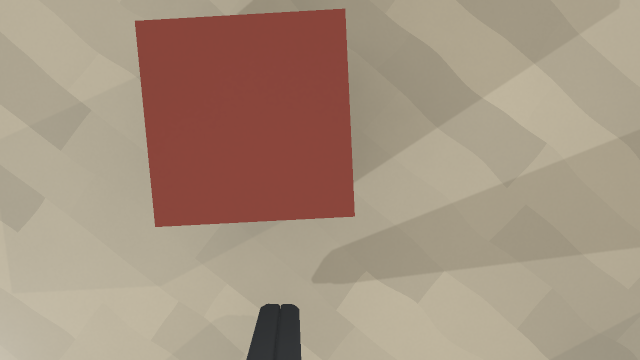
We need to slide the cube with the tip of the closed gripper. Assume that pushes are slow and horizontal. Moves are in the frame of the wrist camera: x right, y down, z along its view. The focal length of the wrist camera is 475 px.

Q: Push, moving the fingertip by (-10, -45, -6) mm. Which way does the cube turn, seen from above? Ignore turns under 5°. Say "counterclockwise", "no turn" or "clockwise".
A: clockwise
